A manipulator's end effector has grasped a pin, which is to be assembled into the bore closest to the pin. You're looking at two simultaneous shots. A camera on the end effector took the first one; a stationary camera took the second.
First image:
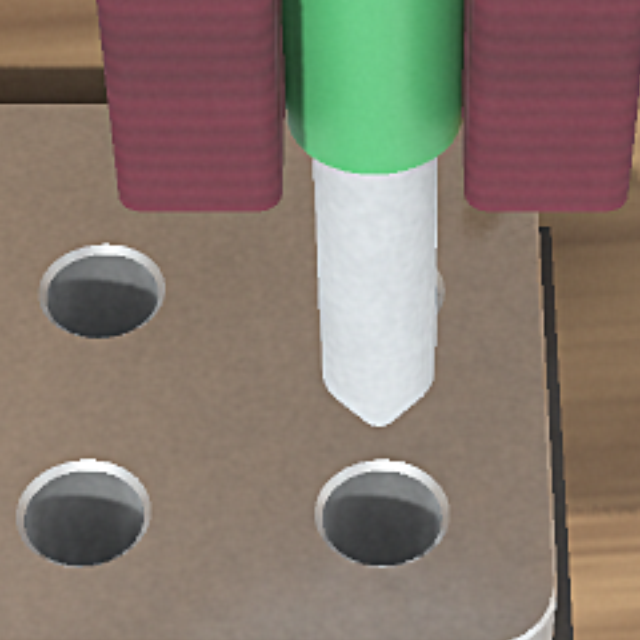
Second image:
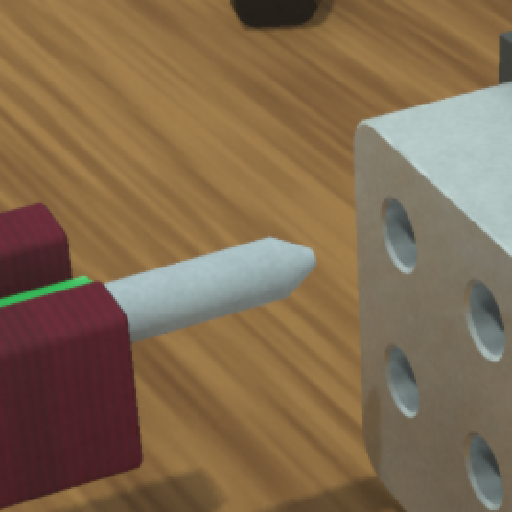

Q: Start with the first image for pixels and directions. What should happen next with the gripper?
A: It's lined up and straight, so guide it straight in.
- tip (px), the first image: (379, 412)
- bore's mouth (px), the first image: (382, 513)
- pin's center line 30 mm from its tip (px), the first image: (374, 63)
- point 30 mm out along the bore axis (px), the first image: (383, 202)
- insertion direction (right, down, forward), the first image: [0.00, 0.58, 0.82]
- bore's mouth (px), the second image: (398, 235)
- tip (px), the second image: (311, 257)
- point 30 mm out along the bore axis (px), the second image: (157, 302)
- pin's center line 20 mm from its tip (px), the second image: (149, 304)
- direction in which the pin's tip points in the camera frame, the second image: [0.92, -0.27, 0.30]
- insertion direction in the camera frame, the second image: [0.92, -0.26, 0.29]
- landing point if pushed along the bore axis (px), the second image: (399, 233)
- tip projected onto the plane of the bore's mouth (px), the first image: (378, 516)
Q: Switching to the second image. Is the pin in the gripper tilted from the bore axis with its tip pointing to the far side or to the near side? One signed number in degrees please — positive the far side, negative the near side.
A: 0
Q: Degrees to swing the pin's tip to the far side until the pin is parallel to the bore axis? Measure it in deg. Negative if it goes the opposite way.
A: 0
